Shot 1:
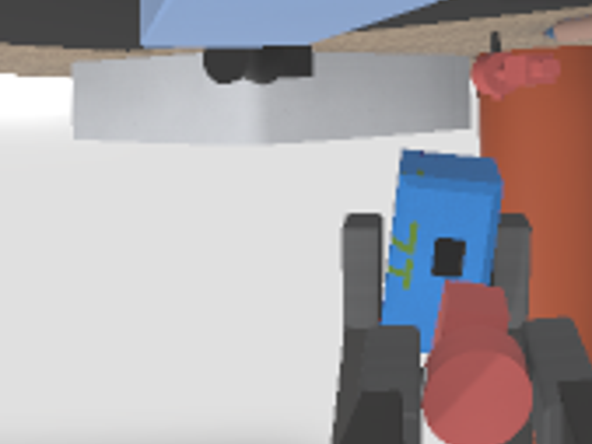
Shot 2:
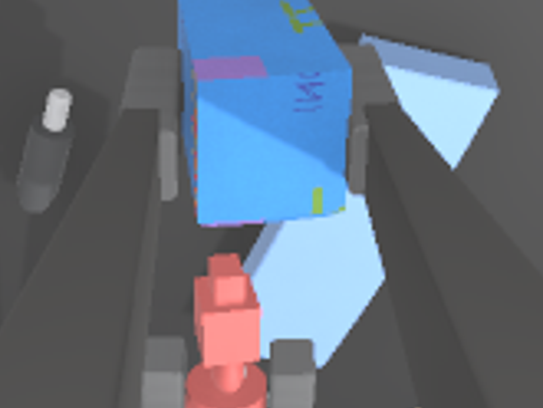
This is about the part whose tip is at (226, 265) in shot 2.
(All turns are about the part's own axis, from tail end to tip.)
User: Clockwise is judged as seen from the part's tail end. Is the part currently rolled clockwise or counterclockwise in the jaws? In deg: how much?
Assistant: 12° clockwise
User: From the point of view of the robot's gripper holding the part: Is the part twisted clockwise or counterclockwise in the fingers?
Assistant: Clockwise
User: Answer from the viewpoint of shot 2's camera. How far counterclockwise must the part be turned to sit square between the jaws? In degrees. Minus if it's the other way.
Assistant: -12
